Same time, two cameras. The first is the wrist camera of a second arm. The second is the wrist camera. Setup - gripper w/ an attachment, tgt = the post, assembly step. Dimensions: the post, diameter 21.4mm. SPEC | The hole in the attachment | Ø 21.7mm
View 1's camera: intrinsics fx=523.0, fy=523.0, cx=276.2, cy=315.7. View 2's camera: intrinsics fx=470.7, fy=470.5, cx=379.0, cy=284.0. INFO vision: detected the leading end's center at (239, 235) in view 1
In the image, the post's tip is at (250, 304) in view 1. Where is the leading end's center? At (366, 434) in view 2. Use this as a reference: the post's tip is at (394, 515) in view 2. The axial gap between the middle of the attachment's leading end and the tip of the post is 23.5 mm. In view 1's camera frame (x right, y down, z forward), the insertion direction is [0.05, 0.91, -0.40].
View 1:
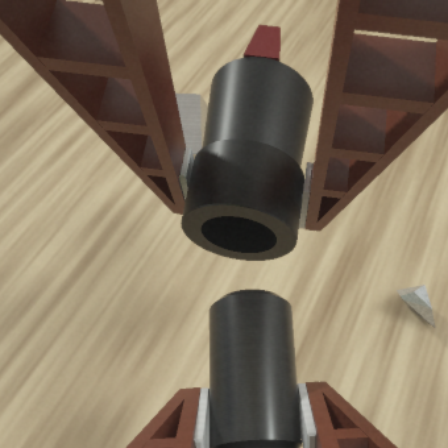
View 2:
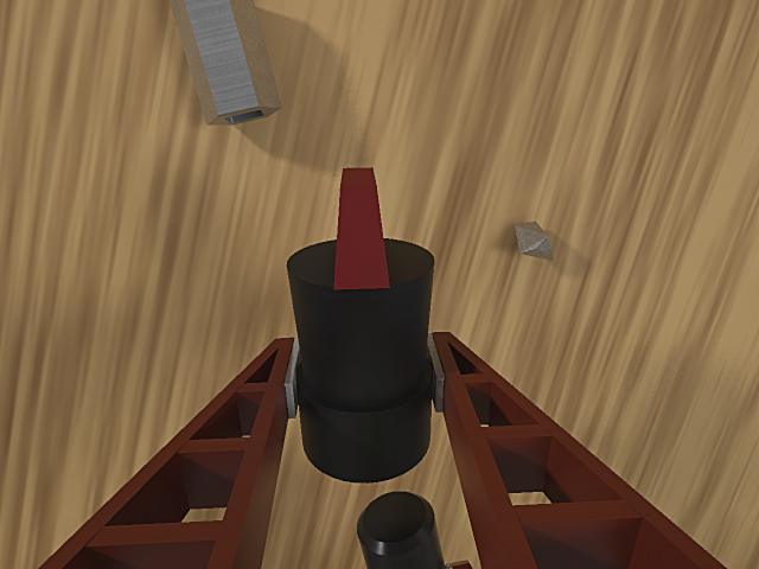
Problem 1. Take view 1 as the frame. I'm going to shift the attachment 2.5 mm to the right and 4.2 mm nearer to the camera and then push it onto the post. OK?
Not yet. Swing the attachment's back end 10° to the left and 5° further from the camera, pivoting on its leading end. Then make that move, and guide it straight on.
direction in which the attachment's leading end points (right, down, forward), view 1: [-0.13, 0.94, -0.32]
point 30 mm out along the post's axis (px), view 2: (371, 421)
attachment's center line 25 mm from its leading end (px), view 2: (363, 352)
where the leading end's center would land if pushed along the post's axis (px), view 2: (383, 505)
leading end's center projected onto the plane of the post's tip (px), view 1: (241, 311)
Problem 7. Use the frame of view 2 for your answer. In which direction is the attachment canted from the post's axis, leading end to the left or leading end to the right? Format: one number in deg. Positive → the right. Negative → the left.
-9
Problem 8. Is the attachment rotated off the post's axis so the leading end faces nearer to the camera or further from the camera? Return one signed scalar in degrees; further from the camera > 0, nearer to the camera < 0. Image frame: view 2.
+6
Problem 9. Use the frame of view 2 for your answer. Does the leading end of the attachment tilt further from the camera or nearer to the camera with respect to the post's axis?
further
